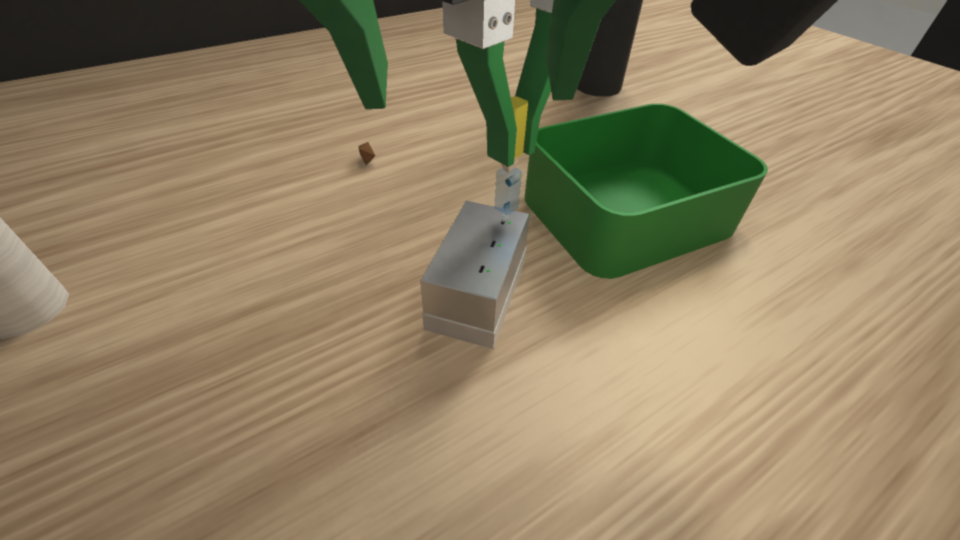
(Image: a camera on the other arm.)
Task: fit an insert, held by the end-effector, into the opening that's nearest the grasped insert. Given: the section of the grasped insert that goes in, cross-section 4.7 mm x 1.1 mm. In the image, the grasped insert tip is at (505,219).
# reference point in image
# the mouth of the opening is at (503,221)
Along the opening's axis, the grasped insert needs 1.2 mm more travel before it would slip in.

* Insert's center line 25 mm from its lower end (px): (508,185)
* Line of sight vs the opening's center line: 51°
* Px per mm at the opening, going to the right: 1.7
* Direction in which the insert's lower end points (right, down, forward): [-0.02, 0.70, 0.71]
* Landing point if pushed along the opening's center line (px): (505,221)
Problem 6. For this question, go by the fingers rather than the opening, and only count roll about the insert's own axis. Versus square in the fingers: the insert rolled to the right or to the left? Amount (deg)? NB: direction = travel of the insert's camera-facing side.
Can't tell exactly from this view: probably between 14° left and 33° right. I'd look again from closer, or from another side.
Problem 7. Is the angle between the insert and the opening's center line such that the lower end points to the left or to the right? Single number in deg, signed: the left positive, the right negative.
0
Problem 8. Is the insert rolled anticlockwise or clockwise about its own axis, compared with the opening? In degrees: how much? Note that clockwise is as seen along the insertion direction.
Hard to tell from this view: probably between 63° clockwise and 16° clockwise. I'd look again from closer, or from another side.
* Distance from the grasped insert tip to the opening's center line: 1.2 mm
